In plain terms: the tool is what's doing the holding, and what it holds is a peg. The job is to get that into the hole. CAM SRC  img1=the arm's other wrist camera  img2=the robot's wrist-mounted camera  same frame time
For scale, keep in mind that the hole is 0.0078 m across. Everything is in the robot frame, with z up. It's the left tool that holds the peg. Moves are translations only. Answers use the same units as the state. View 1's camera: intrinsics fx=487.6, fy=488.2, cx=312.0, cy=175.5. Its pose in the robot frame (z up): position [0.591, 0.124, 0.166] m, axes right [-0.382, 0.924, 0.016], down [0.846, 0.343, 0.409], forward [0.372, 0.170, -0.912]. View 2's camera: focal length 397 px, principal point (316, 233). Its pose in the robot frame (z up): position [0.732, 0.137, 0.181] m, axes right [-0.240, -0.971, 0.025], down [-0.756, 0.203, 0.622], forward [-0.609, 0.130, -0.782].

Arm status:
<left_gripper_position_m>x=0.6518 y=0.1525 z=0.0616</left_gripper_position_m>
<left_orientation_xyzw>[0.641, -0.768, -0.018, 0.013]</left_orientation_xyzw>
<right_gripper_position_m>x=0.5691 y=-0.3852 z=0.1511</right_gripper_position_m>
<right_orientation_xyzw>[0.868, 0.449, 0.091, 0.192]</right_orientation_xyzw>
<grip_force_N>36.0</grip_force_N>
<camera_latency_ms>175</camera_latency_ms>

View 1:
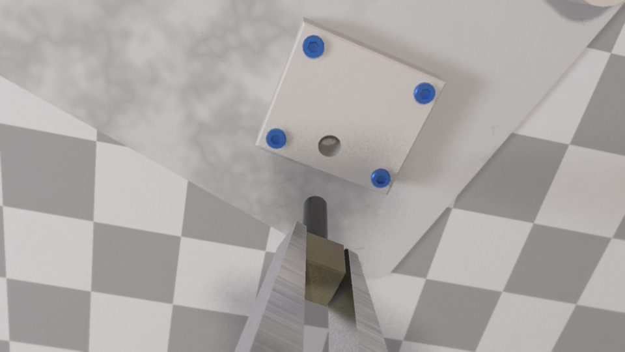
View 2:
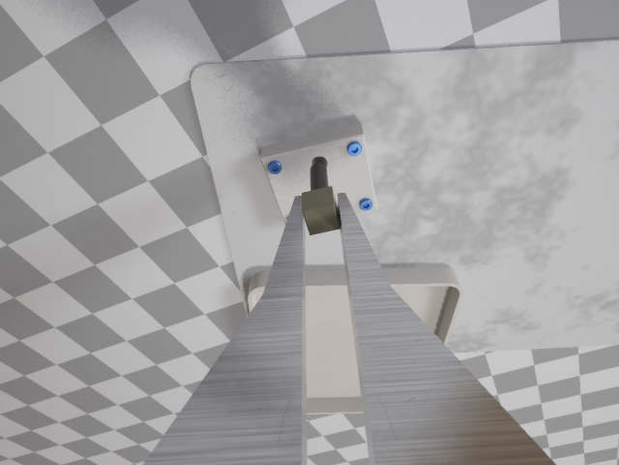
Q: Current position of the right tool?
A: x=0.5691 y=-0.3852 z=0.1511
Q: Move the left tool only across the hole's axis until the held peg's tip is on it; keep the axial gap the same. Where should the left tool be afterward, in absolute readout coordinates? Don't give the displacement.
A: x=0.6412 y=0.1538 z=0.0616
